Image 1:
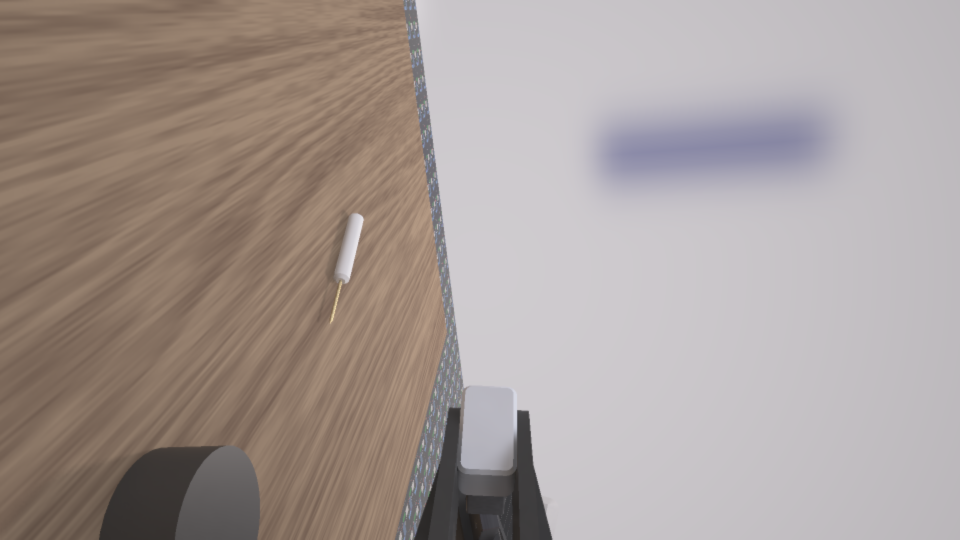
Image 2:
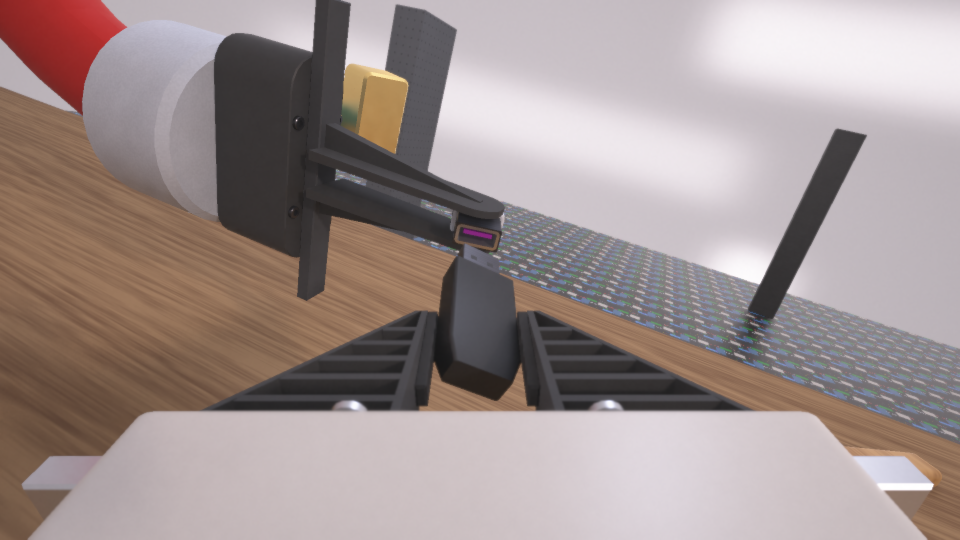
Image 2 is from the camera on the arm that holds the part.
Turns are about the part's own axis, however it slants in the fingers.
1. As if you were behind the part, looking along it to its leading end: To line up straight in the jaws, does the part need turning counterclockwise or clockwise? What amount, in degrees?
Counterclockwise, 28°
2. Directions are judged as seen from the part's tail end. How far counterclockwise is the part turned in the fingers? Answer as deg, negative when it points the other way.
-28
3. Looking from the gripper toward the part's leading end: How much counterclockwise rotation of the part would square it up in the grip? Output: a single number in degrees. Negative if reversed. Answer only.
28
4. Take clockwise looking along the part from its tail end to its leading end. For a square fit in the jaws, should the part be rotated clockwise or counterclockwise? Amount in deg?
Counterclockwise, 28°
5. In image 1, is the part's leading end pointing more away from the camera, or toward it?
Toward
